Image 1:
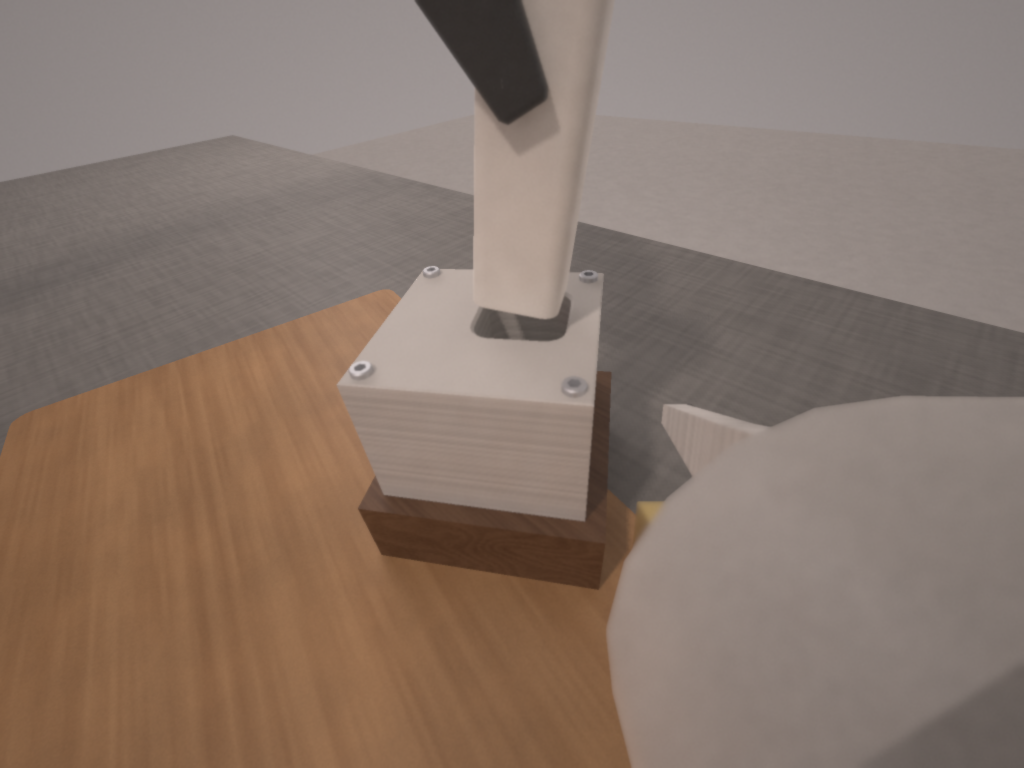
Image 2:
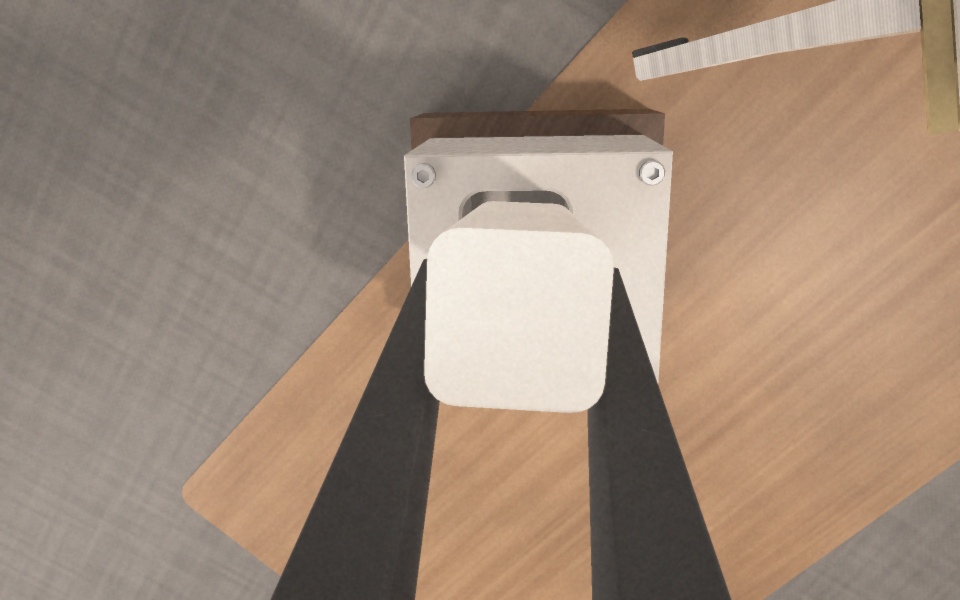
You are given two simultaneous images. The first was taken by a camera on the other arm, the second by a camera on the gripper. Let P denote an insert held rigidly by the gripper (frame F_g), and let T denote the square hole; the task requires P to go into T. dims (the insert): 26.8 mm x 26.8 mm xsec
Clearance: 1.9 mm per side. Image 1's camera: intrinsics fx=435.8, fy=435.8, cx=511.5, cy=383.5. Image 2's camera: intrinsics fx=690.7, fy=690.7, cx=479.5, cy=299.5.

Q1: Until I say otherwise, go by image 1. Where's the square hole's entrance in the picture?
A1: (523, 312)
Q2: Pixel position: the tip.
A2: (522, 291)
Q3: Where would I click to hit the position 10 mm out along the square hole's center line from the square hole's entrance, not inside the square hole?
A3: (522, 285)
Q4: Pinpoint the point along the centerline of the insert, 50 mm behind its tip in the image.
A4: (538, 111)
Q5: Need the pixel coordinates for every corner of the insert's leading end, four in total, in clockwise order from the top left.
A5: (493, 265), (569, 279), (555, 321), (469, 304)
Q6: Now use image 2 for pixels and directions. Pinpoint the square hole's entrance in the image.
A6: (515, 244)
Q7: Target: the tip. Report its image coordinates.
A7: (521, 251)
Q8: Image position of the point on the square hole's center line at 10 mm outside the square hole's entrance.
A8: (514, 253)
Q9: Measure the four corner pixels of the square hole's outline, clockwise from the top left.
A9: (461, 192), (570, 190), (568, 295), (464, 295)
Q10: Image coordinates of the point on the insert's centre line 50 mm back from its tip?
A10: (519, 279)
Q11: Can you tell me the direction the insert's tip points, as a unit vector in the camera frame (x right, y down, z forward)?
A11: [0.07, -0.18, 0.98]
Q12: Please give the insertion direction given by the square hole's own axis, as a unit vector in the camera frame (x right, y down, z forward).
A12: [0.07, -0.31, 0.95]
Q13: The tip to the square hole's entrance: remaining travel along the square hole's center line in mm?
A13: 9.0 mm
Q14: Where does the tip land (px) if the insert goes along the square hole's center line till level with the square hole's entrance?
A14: (521, 243)
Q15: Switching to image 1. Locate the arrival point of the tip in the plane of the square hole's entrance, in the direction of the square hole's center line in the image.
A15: (523, 315)
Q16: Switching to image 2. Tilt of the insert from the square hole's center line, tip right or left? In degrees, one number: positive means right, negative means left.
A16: 0
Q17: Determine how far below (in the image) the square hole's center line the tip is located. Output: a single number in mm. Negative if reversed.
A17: -0.2
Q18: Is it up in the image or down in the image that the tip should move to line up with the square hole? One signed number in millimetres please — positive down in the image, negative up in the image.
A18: 0.2
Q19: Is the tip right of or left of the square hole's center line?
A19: Right
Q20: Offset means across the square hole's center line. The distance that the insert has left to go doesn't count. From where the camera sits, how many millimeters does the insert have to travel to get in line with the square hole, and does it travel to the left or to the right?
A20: 1.8 mm, to the left
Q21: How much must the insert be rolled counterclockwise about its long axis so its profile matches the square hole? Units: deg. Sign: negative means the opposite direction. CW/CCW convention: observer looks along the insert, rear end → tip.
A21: 3
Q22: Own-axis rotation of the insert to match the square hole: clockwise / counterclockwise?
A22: Counterclockwise
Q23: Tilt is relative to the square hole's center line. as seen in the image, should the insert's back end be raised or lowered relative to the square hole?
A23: it should be lowered.
